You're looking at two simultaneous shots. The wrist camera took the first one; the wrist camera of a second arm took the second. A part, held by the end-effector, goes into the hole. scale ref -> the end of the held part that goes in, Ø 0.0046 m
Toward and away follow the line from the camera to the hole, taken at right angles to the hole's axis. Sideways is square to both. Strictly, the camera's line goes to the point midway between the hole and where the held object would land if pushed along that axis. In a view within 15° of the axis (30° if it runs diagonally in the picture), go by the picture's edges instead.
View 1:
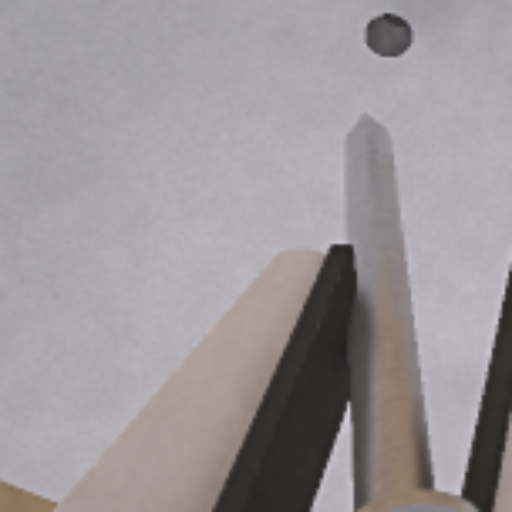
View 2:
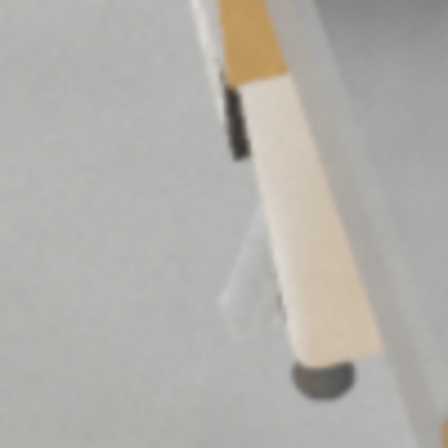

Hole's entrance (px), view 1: (388, 35)
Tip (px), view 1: (365, 115)
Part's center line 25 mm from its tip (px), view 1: (375, 244)
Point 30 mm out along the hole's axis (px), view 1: (306, 215)
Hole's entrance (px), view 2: (323, 374)
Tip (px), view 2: (237, 338)
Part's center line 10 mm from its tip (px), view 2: (258, 292)
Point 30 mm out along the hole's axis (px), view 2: (328, 135)
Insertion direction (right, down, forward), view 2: [-0.01, 0.57, 0.82]
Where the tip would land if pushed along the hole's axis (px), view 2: (238, 373)
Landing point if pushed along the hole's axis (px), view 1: (376, 90)
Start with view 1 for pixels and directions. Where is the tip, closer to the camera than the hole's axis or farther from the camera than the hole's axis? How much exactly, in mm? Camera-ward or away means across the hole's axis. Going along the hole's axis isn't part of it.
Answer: 6.5 mm farther
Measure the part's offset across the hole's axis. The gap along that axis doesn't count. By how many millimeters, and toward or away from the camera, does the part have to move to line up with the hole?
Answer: 6.5 mm toward the camera.
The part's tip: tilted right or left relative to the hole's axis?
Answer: Left
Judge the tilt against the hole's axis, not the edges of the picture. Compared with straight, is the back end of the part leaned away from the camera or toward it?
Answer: Toward the camera
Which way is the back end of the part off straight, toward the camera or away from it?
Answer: Toward the camera, by 12°.
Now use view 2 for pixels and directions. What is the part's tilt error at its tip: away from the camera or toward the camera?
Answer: The tip is off by 14° away from the camera.
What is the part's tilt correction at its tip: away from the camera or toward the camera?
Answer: The tip needs 14° toward the camera.
